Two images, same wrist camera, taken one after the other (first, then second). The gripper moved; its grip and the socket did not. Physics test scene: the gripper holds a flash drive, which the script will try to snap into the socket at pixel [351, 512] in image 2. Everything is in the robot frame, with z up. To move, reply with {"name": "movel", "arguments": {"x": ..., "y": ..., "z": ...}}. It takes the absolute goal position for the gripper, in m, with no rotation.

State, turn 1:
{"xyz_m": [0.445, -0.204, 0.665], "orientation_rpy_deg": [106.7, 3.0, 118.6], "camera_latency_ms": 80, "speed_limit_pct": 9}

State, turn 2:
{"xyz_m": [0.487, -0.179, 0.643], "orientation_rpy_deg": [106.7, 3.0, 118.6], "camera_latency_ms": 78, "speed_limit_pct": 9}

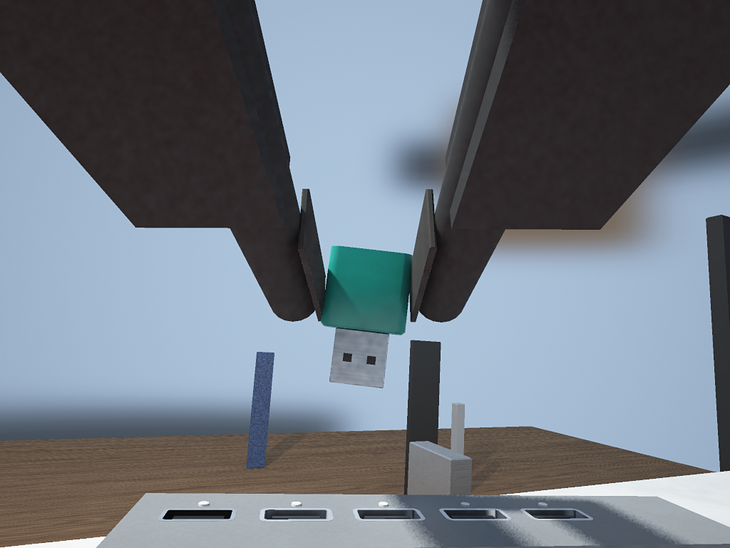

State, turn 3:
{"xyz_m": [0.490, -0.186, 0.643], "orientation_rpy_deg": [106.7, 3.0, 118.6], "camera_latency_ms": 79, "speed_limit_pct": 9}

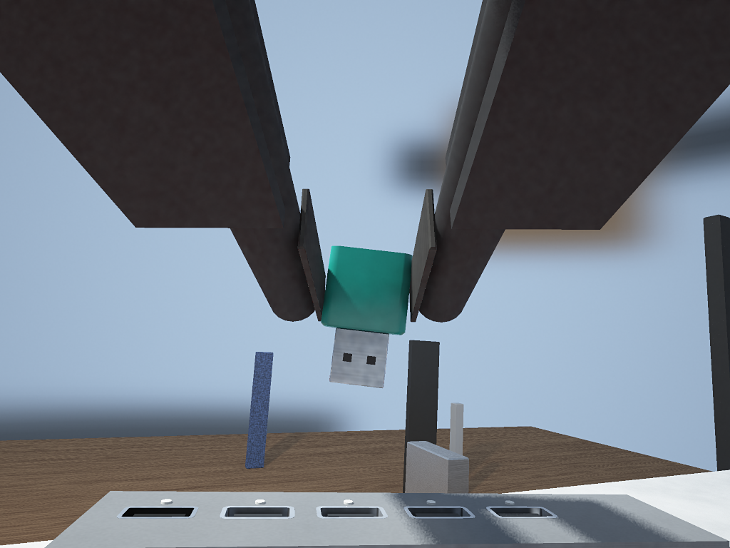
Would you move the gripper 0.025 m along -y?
{"name": "movel", "arguments": {"x": 0.490, "y": -0.211, "z": 0.643}}
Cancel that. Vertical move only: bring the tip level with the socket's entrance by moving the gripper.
{"name": "movel", "arguments": {"x": 0.490, "y": -0.186, "z": 0.617}}
